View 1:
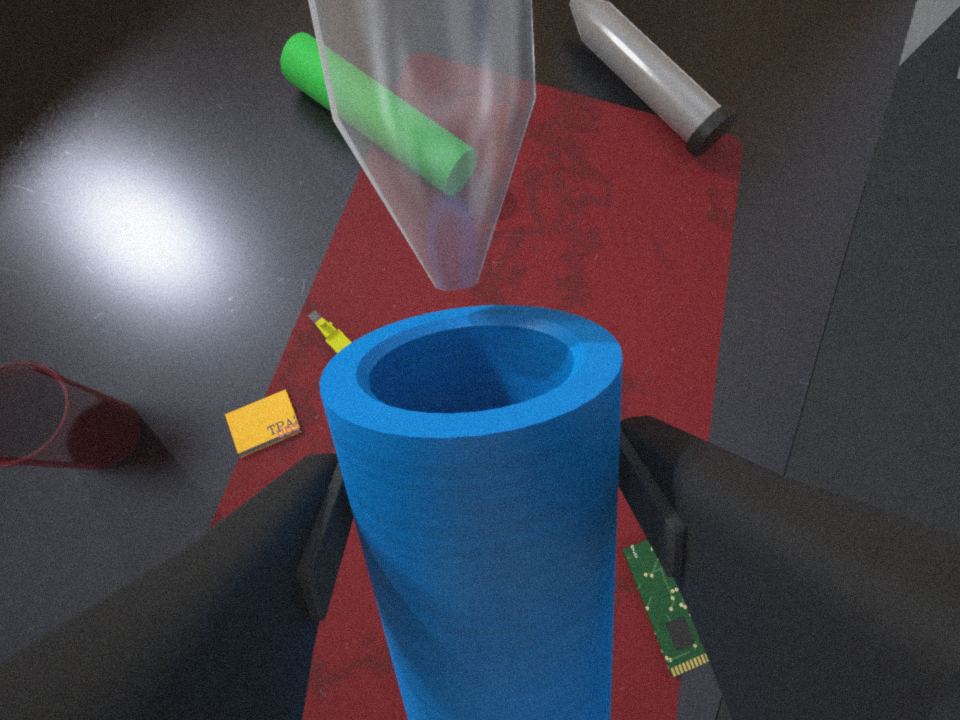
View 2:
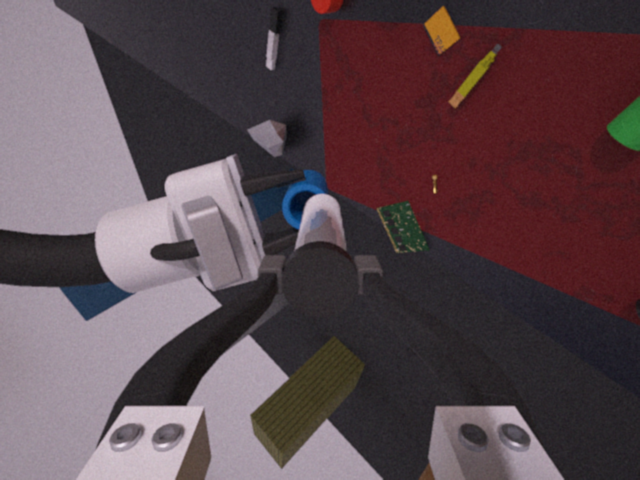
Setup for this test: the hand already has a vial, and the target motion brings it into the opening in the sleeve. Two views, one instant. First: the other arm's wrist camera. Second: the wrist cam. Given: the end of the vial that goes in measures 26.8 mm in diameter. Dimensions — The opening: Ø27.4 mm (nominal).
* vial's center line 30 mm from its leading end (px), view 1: (428, 57)
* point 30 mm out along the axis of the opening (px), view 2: (304, 217)
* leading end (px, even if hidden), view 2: (322, 204)
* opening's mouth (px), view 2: (306, 207)
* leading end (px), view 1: (456, 283)
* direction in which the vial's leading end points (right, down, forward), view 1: [0.10, 0.90, 0.43]
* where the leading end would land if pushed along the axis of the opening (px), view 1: (460, 318)
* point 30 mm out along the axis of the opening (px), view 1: (440, 99)
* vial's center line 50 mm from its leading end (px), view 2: (321, 222)
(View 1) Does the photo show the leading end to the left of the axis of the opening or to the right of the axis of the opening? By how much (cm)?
left, 0.1 cm
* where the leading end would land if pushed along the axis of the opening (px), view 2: (322, 202)
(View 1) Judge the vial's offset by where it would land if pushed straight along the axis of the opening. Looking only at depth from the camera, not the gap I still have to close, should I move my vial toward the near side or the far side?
Toward the near side.
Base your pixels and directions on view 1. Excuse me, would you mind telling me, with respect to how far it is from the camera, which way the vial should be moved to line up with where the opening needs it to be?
Nearer the camera
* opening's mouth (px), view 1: (469, 353)
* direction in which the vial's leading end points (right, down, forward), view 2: [0.01, -0.34, 0.94]
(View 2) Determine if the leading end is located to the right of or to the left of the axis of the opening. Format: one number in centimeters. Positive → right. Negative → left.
1.4
